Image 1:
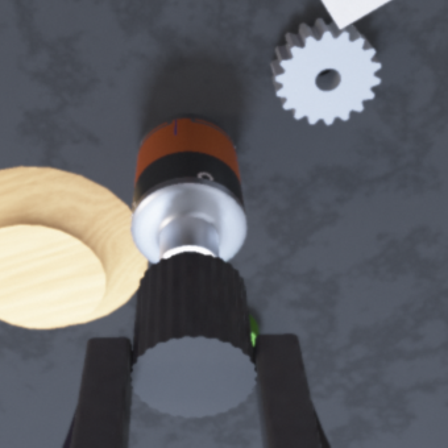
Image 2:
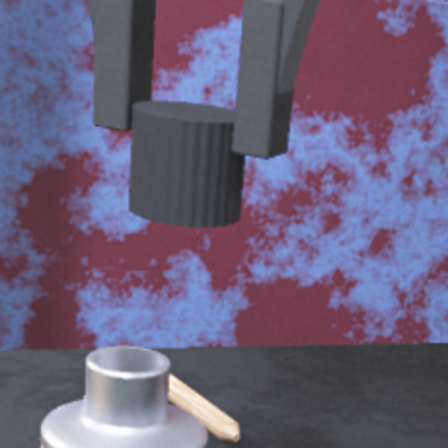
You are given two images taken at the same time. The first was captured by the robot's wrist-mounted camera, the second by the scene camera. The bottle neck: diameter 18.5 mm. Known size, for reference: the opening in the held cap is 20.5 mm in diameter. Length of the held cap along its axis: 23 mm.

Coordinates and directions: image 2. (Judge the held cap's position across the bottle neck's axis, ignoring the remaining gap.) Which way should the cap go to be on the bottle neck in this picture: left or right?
left
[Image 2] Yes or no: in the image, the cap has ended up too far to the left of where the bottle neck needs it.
No
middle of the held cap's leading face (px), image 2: [184, 213]
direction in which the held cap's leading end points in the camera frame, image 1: [0.00, -0.48, 0.87]
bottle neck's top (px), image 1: [189, 269]
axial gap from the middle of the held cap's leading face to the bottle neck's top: 29.1 mm
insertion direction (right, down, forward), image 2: [-0.12, 0.90, 0.42]
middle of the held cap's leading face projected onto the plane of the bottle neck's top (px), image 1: [189, 210]
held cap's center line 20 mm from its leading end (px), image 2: [190, 123]
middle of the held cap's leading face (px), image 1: [191, 292]
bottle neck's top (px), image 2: [128, 359]
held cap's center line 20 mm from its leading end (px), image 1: [193, 367]
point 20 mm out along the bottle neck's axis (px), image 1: [190, 324]
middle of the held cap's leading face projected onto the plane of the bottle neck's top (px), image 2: [177, 334]
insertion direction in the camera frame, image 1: [0.00, -0.48, 0.87]
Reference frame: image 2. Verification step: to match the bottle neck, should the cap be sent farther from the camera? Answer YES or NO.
NO
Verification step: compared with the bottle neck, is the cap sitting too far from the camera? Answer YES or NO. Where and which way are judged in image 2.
YES
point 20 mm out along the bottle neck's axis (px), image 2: [132, 272]
